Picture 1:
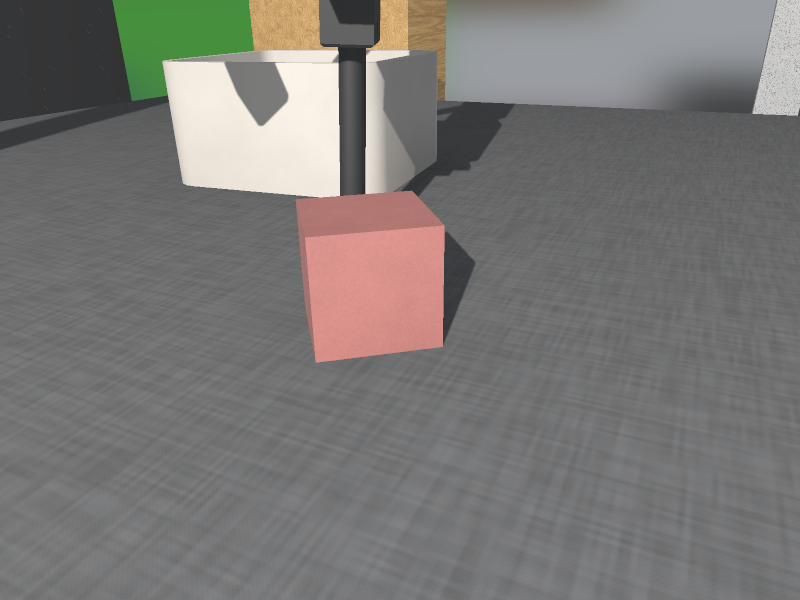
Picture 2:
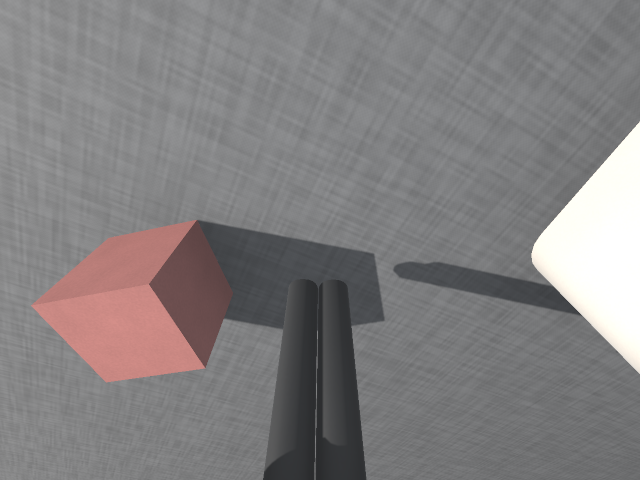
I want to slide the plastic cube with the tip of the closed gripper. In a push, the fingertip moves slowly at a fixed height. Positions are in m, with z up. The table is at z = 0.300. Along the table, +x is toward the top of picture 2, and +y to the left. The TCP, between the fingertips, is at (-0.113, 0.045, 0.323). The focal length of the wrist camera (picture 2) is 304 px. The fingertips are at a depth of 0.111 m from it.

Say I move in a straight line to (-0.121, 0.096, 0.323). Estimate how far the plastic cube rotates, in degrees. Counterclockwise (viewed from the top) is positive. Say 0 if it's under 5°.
0

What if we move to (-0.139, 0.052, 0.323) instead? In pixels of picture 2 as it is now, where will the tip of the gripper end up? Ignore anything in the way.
(302, 335)

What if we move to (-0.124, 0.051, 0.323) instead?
(303, 306)
